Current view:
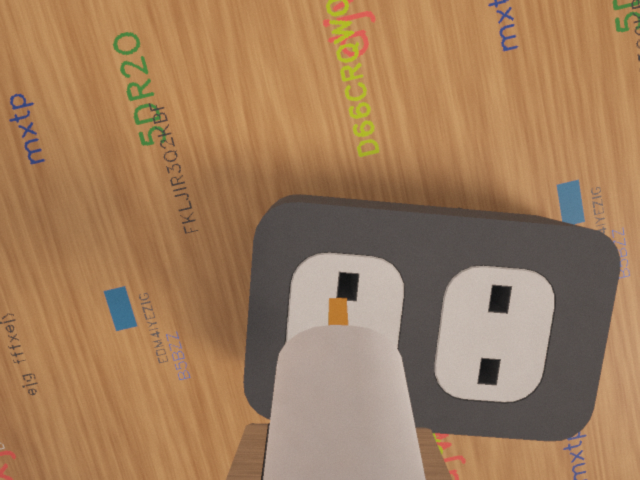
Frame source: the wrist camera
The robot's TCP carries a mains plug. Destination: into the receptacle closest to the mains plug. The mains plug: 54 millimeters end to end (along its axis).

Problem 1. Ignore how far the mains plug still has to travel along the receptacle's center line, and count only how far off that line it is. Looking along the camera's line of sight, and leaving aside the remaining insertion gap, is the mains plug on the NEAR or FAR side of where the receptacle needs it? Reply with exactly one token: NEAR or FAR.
NEAR
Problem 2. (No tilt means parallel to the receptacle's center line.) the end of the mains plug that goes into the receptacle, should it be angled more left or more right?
left
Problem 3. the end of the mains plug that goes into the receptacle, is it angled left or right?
right
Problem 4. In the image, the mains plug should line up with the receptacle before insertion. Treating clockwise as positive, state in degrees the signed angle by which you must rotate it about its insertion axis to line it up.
+4°
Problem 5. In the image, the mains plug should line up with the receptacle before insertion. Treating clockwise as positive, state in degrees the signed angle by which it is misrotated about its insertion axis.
-4°
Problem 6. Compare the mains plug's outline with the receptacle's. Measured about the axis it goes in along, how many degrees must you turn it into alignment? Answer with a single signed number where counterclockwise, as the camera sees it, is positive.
-4 degrees
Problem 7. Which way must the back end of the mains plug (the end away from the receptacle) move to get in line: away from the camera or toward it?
Toward it
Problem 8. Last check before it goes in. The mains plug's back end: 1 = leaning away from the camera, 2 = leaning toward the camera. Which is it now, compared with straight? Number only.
1
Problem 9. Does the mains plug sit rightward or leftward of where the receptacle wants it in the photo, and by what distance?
Leftward, 3 mm
